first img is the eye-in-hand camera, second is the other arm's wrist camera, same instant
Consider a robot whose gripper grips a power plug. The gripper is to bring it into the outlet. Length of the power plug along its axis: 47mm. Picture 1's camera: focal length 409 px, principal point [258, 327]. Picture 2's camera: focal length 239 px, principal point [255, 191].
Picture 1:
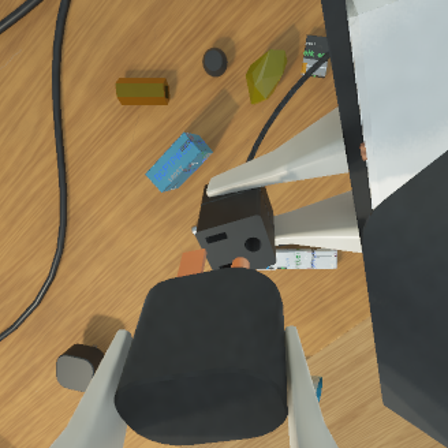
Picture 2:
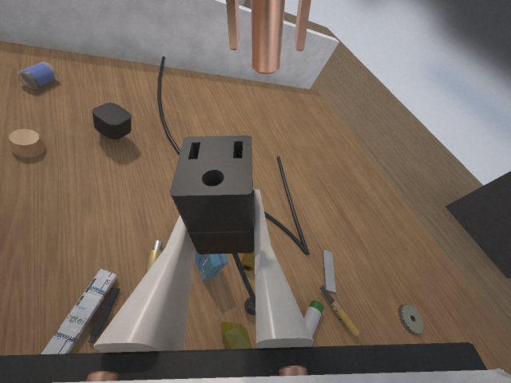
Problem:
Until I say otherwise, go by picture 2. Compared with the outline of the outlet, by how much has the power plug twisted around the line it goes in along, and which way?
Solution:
Clockwise, 4.0°.

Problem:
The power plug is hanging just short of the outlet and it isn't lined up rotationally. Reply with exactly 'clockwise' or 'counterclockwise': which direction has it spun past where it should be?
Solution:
clockwise

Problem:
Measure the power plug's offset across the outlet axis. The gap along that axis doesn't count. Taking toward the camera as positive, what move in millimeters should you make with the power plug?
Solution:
-2 mm

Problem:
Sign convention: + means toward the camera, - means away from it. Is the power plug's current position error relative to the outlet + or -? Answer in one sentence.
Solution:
The error is +.

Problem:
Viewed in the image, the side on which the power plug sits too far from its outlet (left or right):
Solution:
Right
